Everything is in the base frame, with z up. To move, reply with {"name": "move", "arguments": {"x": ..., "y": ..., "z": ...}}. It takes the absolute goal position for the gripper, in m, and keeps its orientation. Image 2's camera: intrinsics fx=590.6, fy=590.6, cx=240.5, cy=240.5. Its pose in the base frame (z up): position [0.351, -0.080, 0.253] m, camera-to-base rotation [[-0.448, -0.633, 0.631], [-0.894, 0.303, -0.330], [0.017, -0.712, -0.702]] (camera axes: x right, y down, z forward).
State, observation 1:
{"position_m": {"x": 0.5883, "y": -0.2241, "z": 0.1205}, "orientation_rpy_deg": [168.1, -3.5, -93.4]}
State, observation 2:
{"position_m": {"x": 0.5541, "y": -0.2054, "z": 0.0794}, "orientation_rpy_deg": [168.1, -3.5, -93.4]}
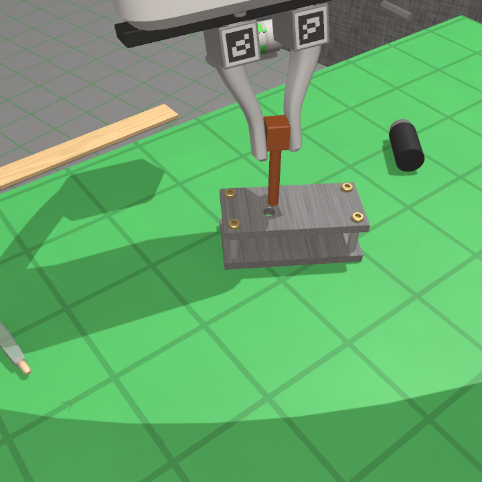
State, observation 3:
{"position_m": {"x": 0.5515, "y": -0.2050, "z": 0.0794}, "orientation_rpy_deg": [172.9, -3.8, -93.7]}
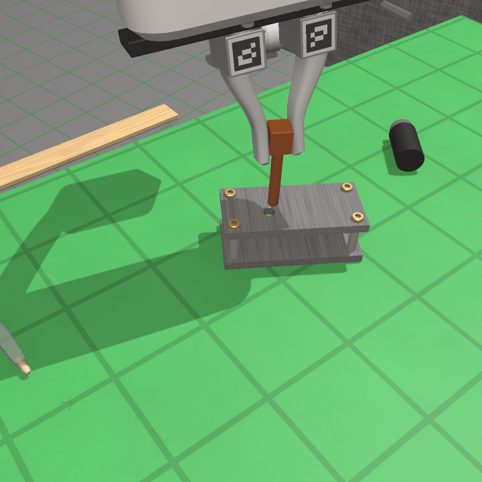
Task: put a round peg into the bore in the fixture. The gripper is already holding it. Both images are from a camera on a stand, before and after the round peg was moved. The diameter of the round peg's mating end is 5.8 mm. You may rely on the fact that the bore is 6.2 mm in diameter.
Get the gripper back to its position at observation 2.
{"name": "move", "arguments": {"x": 0.5541, "y": -0.2054, "z": 0.0794}}

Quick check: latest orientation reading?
[172.9, -3.8, -93.7]

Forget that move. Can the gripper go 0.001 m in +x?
{"name": "move", "arguments": {"x": 0.5525, "y": -0.2050, "z": 0.0794}}
